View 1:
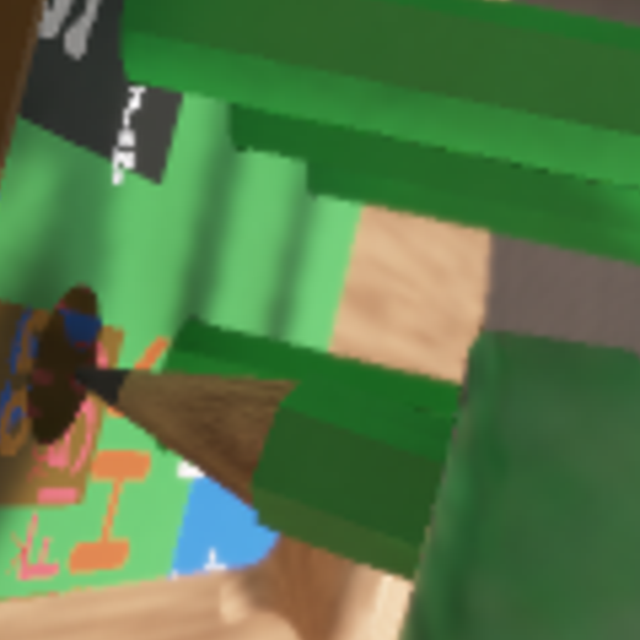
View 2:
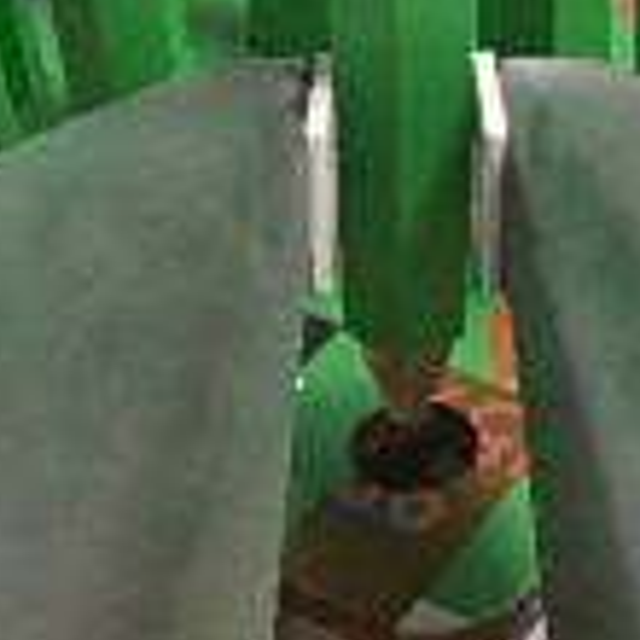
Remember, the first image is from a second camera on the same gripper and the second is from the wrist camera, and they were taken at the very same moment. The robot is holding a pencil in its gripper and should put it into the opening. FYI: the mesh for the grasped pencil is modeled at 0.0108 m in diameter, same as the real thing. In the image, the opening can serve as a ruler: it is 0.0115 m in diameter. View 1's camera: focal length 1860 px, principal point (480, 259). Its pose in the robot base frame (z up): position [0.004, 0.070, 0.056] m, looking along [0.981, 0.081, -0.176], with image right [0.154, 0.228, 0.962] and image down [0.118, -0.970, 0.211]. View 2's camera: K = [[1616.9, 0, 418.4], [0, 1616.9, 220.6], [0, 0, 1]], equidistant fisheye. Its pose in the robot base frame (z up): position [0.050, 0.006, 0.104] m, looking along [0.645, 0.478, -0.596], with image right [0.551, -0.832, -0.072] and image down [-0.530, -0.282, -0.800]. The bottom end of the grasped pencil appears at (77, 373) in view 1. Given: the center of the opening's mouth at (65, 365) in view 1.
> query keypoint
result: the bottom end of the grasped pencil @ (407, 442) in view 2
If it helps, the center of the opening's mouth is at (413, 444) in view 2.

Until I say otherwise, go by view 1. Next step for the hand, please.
Tilt the pencil's back end 6° up in the image, pivoting on its leading end. Shift the pencil 1.2 mm farther from the camera. Then slide it straight in.

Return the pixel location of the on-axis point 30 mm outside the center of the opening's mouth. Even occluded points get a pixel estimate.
(478, 464)

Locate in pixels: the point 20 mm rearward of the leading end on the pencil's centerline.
(342, 469)

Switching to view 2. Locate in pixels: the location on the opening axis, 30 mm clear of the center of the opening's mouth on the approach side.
(384, 157)

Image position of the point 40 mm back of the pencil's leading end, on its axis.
(405, 54)

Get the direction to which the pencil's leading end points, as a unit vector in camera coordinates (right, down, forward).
[0.00, 0.75, 0.66]

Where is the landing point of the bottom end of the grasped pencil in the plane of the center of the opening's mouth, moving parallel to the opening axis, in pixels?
(409, 454)

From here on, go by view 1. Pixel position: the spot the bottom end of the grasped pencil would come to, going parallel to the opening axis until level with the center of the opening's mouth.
(58, 368)

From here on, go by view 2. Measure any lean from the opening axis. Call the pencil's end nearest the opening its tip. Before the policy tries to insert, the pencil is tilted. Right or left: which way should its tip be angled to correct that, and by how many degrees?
Right, 4 degrees

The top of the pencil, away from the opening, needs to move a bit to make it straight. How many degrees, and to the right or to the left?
4° to the left
